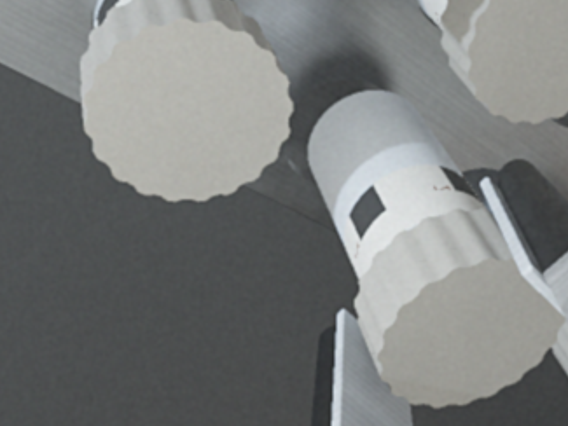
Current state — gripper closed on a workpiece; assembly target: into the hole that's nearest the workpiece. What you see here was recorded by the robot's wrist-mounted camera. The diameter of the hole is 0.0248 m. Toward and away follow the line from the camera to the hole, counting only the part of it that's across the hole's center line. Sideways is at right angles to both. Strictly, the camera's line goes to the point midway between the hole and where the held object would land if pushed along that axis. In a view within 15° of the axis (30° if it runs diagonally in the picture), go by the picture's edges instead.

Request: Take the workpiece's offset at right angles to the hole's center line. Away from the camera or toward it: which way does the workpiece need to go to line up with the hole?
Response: away

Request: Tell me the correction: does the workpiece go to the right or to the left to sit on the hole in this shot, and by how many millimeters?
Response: To the left, 3 millimeters
